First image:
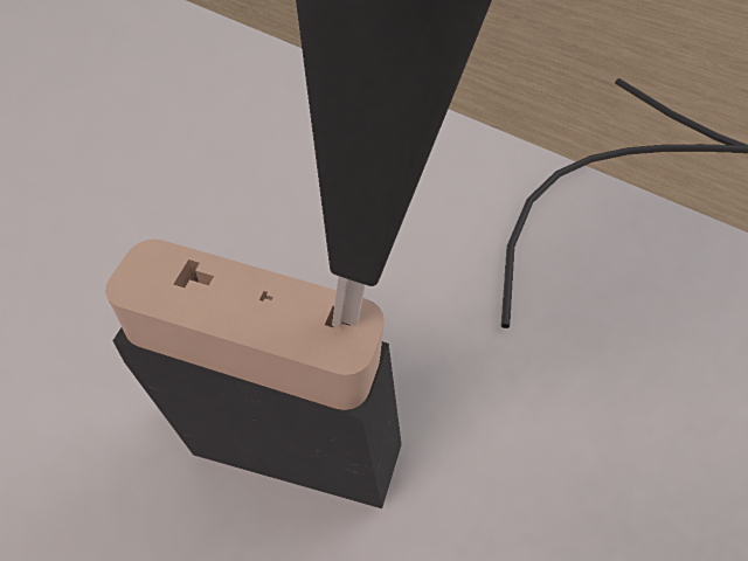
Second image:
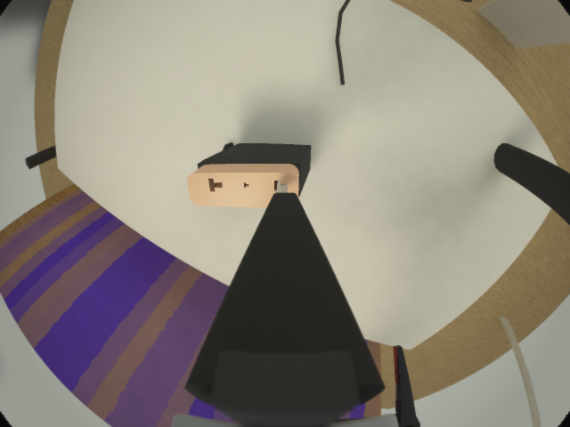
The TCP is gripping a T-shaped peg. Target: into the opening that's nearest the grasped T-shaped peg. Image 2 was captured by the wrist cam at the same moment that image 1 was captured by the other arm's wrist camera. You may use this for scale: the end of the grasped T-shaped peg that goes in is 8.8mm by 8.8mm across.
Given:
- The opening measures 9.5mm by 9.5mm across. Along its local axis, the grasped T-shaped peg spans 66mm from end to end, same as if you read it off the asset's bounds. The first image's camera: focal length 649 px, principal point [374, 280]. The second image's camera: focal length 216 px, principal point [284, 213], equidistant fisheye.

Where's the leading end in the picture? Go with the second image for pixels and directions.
[282, 186]
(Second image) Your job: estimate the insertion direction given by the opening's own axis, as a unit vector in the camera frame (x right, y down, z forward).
[0.07, -0.48, 0.88]
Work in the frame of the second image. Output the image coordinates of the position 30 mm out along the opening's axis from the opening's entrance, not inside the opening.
[275, 200]
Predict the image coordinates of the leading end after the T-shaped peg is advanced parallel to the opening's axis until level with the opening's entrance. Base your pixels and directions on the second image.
[282, 185]
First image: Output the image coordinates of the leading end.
[346, 319]
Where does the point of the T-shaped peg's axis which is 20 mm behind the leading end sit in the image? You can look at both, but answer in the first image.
[351, 291]
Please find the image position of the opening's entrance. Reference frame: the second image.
[279, 185]
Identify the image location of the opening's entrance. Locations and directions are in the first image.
[340, 318]
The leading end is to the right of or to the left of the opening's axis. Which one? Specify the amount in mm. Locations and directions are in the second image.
Right, 3 mm
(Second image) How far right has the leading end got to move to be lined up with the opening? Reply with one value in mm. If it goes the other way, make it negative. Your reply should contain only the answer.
-3
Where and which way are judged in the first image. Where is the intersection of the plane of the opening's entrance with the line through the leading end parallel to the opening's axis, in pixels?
[346, 320]
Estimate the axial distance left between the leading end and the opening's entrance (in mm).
0 mm
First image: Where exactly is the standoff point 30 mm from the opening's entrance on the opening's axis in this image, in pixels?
[340, 272]
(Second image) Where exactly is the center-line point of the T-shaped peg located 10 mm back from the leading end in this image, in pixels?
[282, 190]
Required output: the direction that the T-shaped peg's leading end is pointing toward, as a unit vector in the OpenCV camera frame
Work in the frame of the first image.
[-0.12, 0.56, 0.82]
